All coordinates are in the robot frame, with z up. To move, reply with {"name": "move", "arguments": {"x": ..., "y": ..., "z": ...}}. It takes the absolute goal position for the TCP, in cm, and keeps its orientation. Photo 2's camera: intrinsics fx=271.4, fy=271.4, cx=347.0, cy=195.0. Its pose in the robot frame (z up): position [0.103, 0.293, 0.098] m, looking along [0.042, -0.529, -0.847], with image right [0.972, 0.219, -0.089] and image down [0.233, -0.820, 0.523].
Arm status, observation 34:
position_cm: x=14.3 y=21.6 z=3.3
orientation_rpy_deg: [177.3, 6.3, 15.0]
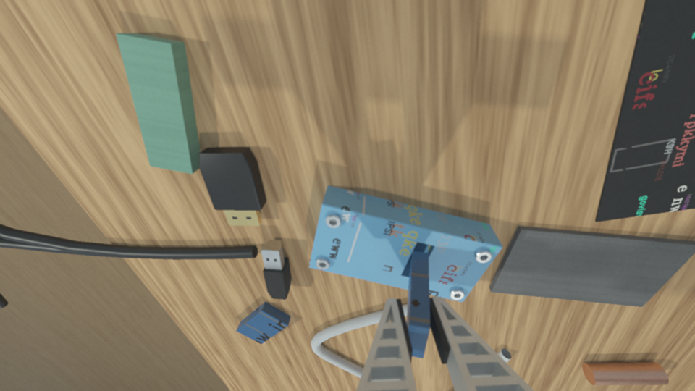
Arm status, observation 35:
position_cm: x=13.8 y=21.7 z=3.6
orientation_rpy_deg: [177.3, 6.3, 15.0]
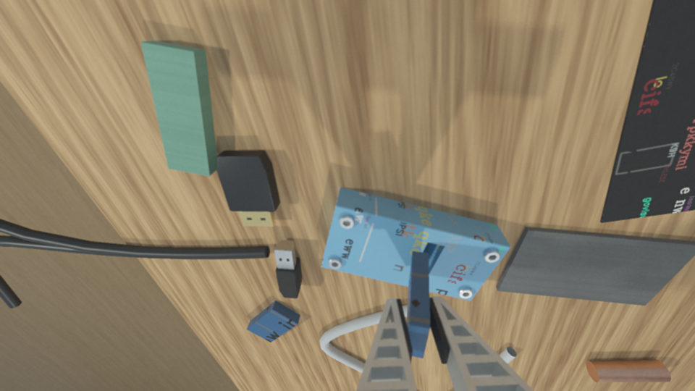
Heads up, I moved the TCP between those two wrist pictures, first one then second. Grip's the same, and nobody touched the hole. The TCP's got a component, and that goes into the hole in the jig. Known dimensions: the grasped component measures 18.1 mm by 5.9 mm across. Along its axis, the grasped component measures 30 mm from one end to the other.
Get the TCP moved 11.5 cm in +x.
{"name": "move", "arguments": {"x": 25.3, "y": 21.7, "z": 3.6}}

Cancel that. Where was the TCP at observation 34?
x=14.3 y=21.6 z=3.3
